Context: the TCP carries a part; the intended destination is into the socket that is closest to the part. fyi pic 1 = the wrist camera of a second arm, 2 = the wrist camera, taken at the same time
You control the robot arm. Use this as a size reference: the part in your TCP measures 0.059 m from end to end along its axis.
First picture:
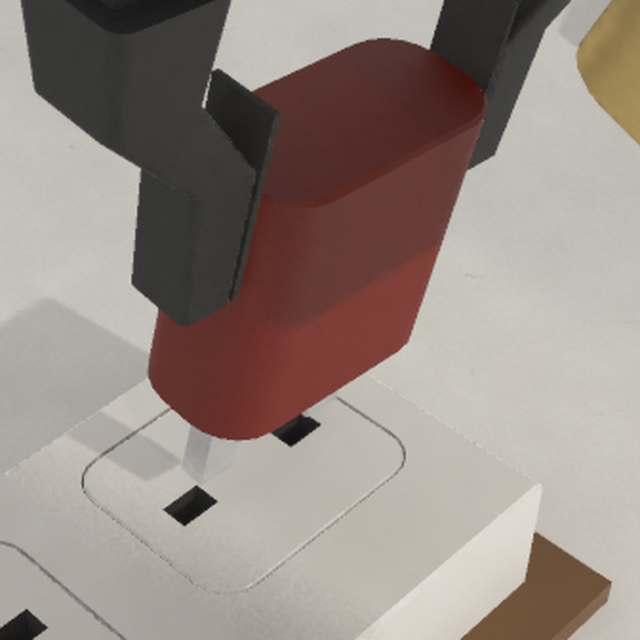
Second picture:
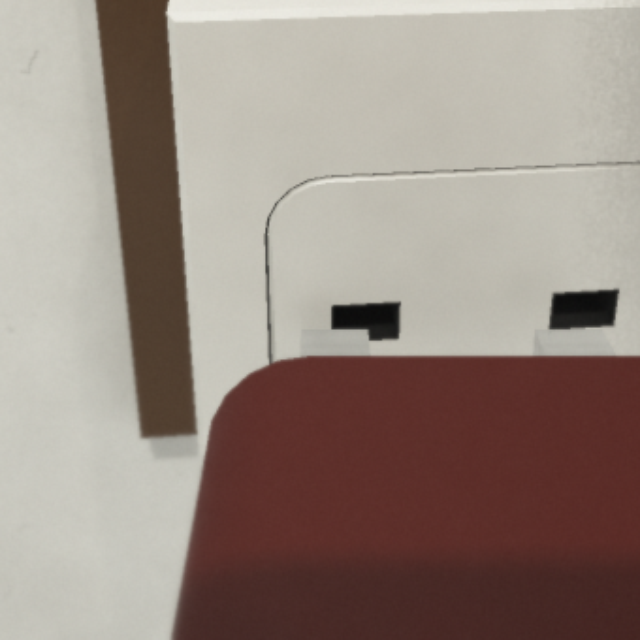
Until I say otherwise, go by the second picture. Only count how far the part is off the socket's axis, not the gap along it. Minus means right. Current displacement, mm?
3.3 mm

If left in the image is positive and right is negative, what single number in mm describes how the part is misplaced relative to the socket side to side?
+3.3 mm

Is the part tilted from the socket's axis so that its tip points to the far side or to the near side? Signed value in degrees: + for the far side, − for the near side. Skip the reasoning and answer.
9

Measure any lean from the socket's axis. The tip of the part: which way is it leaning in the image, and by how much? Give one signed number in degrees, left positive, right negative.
-2°
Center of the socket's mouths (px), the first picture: (244, 466)
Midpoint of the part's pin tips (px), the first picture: (259, 435)
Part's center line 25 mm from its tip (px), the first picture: (292, 312)
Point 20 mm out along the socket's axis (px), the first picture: (246, 366)
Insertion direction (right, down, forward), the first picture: [0.03, 0.77, 0.64]
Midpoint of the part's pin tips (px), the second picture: (449, 345)
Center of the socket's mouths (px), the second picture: (475, 316)
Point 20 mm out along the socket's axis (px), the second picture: (536, 472)
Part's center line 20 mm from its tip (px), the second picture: (486, 489)
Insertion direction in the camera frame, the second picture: [-0.09, -0.38, 0.92]
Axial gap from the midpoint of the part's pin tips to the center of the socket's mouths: 3.8 mm
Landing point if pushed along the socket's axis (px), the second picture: (441, 320)
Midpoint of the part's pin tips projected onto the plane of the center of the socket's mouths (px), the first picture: (259, 453)

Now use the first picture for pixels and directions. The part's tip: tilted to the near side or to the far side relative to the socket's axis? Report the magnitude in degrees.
Far side, 2°
